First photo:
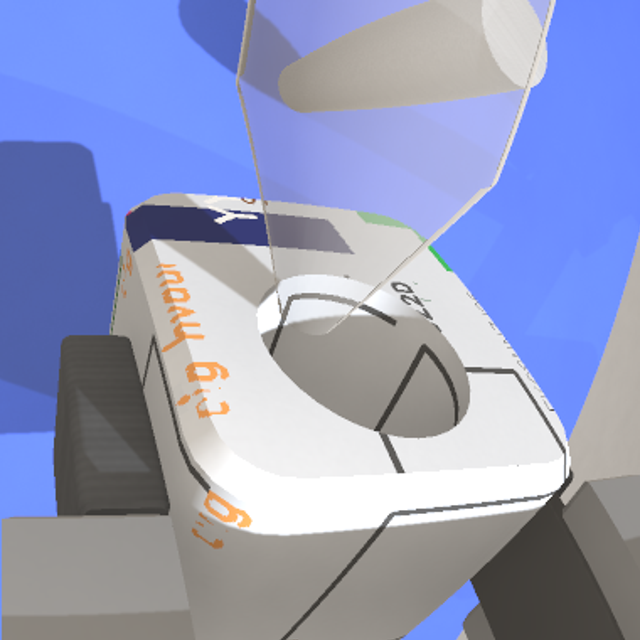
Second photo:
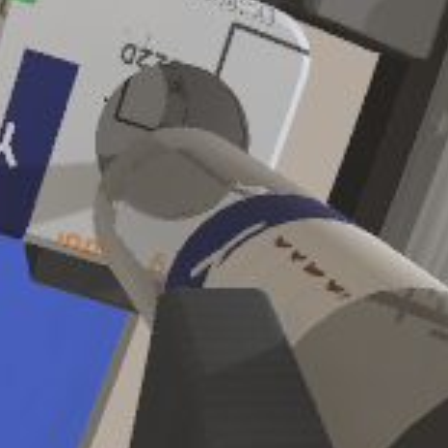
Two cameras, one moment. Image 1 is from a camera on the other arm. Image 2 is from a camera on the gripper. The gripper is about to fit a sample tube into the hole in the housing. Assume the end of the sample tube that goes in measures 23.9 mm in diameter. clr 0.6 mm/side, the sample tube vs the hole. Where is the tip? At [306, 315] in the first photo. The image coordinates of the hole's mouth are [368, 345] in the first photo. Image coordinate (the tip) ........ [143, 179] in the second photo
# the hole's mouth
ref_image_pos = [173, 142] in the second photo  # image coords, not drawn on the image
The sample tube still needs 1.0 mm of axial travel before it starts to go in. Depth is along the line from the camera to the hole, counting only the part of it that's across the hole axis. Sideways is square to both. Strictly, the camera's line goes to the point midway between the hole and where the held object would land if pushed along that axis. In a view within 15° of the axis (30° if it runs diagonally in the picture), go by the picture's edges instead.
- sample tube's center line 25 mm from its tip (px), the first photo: [380, 81]
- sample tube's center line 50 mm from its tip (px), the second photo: [242, 278]
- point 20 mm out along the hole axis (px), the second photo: [210, 169]
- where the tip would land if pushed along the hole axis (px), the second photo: [141, 178]
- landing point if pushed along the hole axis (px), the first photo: [303, 323]
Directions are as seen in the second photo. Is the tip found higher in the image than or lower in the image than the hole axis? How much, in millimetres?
lower, 5.8 mm
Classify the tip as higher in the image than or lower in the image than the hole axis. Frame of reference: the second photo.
lower
